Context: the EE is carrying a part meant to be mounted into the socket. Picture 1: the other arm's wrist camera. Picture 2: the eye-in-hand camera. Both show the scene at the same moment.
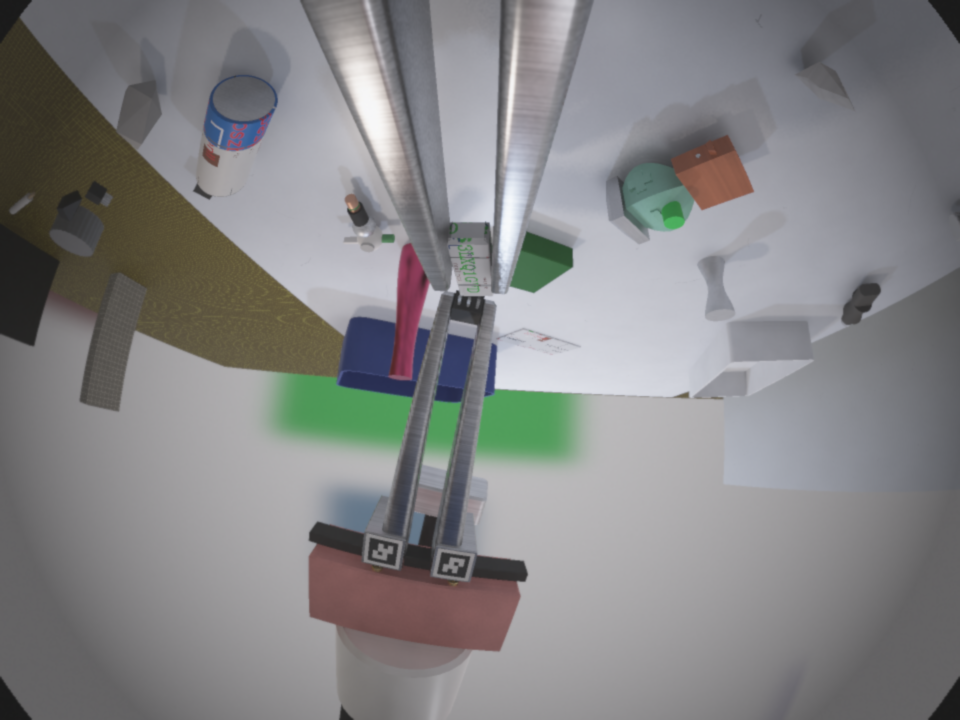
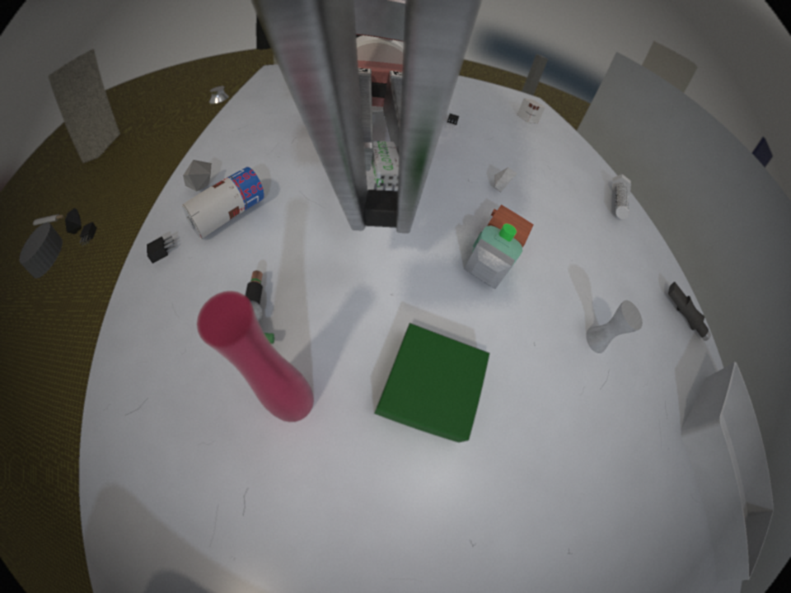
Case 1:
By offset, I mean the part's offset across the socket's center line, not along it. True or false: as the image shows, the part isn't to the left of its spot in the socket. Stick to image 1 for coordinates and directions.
False
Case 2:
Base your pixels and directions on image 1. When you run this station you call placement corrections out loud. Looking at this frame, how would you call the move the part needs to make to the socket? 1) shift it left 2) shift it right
2
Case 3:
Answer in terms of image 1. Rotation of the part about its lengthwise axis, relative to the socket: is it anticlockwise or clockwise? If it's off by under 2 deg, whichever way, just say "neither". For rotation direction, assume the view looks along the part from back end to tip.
Anticlockwise
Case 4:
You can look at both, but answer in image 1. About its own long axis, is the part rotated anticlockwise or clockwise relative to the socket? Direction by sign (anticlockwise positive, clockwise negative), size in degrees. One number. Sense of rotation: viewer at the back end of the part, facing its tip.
6
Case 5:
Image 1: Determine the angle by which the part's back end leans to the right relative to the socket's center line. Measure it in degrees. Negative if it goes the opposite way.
-11
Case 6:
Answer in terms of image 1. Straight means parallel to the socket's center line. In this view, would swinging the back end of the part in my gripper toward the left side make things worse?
Yes
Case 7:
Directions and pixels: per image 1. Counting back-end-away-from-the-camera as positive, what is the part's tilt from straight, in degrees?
4 degrees
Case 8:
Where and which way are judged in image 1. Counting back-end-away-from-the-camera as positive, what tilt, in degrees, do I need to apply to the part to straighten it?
-4 degrees
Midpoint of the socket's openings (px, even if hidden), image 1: [477, 286]
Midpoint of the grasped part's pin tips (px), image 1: [470, 294]
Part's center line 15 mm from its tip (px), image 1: [466, 310]
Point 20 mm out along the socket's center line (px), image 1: [481, 310]
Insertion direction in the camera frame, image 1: [-0.07, -0.30, -0.95]
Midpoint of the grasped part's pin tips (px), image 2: [384, 188]
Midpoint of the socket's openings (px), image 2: [390, 181]
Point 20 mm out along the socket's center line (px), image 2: [397, 211]
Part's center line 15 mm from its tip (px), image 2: [381, 211]
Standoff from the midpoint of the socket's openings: 5.6 mm
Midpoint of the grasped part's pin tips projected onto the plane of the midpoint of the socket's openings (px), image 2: [383, 180]
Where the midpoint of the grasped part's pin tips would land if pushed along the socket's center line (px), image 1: [468, 286]
